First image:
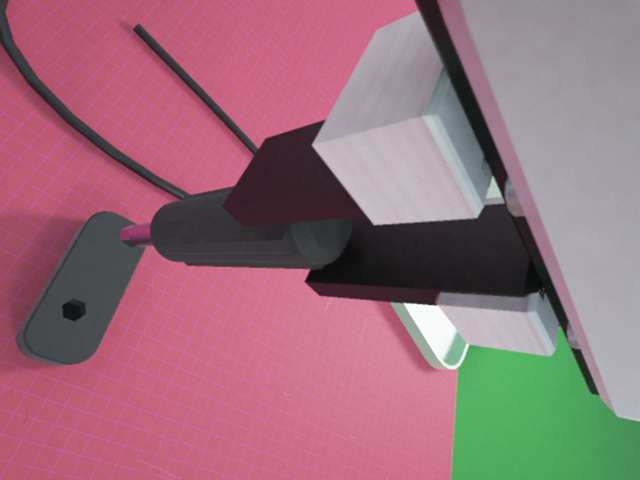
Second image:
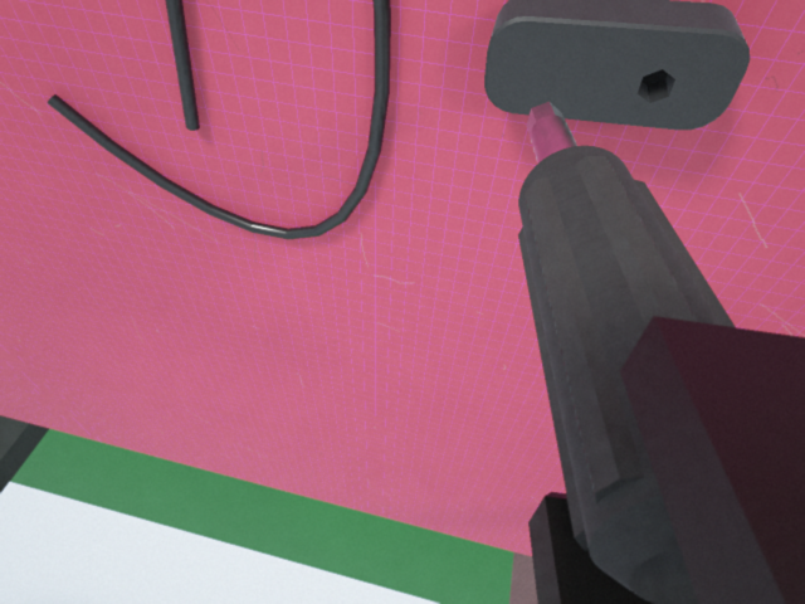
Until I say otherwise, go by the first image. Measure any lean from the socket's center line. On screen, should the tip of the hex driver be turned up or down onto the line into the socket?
down
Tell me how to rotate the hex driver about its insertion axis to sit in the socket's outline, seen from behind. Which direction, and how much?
Counterclockwise, 7 degrees
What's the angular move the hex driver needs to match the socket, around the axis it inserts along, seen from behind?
7 degrees counterclockwise
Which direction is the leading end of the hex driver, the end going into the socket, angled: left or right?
left
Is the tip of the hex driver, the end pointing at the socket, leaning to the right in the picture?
No
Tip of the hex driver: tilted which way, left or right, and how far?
6° to the left
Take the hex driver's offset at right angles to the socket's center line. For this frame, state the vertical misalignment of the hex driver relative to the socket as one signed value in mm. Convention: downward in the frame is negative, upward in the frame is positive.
+28.6 mm
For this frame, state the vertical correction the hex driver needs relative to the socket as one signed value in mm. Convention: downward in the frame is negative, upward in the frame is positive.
-28.6 mm
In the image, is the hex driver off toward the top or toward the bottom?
Top
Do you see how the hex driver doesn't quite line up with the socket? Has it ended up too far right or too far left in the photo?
It's ended up too far right.
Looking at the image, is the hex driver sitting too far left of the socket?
No
